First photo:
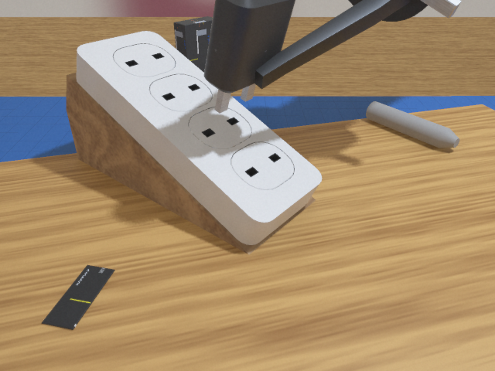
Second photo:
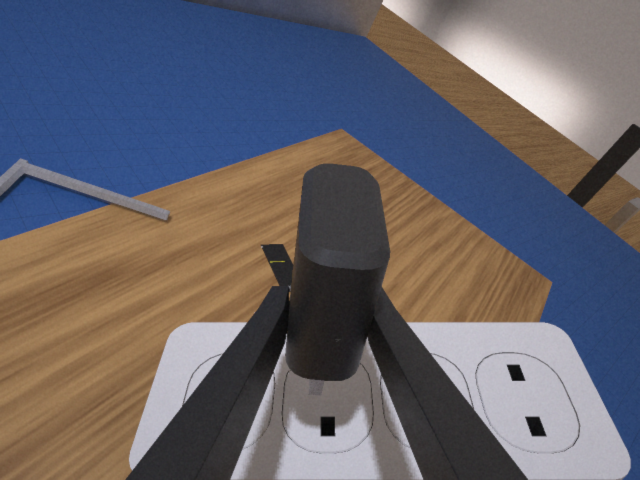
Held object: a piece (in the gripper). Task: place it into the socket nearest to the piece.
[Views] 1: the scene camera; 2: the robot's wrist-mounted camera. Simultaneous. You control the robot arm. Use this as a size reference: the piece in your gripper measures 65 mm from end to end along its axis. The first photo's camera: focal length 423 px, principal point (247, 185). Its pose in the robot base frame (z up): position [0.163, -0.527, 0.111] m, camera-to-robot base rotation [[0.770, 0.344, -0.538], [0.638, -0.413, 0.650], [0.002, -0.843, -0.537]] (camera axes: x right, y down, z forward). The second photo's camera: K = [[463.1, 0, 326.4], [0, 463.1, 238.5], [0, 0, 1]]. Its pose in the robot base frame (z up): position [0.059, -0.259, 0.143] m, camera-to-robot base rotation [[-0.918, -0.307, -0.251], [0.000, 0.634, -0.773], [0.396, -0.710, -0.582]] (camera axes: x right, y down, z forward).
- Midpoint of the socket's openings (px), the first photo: (221, 126)
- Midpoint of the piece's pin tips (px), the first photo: (233, 104)
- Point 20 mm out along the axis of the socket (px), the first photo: (230, 101)
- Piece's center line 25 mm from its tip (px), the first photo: (242, 65)
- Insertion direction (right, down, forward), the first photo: [-0.31, 0.64, 0.71]
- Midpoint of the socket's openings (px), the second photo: (327, 398)
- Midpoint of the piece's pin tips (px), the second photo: (315, 359)
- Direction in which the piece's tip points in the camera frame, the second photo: [-0.13, 0.77, 0.62]
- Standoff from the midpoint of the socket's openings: 21.4 mm
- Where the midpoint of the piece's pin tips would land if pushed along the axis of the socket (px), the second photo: (316, 394)
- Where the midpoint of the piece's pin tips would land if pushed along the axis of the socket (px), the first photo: (224, 131)
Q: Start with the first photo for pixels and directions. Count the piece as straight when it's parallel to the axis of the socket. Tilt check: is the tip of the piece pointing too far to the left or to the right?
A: right
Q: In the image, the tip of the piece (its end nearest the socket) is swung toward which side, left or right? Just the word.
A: right
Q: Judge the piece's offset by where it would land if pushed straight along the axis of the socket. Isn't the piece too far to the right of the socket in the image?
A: Yes
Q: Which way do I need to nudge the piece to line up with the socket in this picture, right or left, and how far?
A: Left, 2.7 mm
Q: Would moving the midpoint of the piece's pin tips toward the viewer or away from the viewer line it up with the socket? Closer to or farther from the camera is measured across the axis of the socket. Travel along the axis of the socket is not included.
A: Away
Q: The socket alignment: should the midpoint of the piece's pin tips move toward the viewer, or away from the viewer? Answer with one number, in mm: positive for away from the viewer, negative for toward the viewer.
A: 3.5
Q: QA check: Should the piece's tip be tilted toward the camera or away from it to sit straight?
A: The tip should be tilted 3.3° away from the camera.
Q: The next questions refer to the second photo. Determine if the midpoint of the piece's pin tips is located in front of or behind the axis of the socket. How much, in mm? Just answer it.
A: 1.6 mm behind
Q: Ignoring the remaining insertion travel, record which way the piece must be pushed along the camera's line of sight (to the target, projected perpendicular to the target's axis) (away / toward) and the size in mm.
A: Toward, 1.6 mm
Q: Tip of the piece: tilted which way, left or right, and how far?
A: 7.4° to the left
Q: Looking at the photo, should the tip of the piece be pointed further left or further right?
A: It should be pointed further right.
